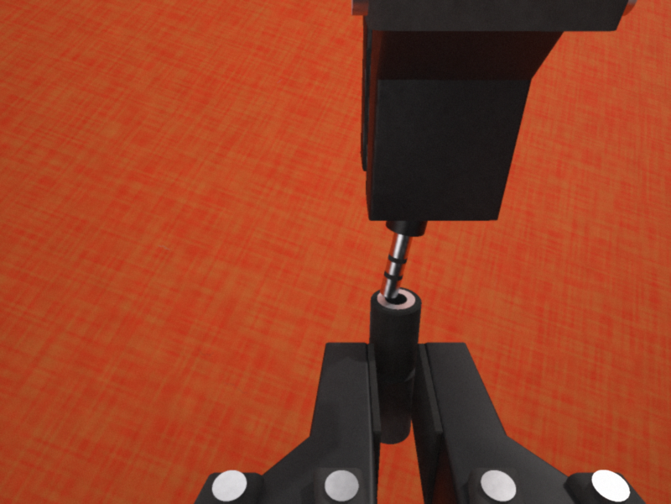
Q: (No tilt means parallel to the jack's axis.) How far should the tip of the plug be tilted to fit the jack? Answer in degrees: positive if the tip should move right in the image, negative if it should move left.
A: +10°
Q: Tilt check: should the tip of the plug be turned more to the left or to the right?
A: right
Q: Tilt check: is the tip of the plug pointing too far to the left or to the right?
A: left
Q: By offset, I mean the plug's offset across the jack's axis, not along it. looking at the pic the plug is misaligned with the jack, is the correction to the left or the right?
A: to the right
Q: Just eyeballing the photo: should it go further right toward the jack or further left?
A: It should go further right.
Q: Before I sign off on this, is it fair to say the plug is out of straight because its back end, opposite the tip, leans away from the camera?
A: Yes
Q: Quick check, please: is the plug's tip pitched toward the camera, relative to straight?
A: Yes
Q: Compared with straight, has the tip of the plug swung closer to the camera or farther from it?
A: closer
